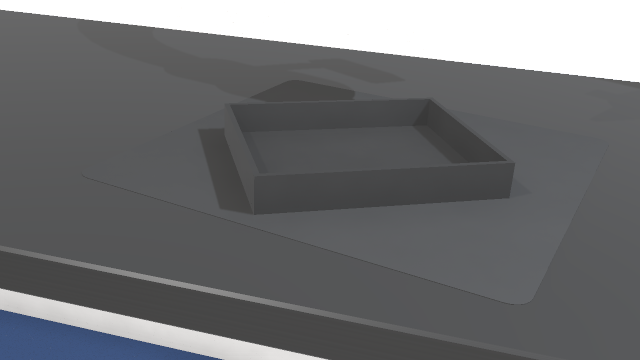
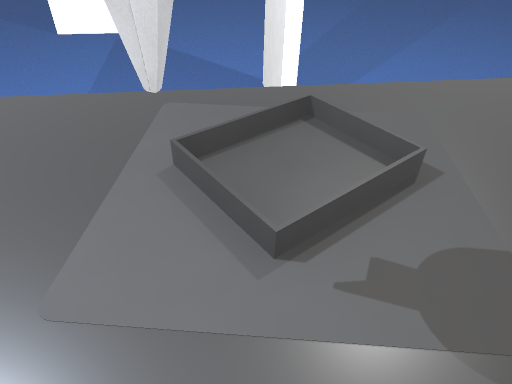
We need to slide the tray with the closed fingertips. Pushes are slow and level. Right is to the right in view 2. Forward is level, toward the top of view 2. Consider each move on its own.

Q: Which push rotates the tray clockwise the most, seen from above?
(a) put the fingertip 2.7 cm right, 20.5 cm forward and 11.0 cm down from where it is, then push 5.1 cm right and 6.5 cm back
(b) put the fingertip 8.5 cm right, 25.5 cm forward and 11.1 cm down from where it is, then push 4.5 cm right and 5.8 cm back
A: (b)
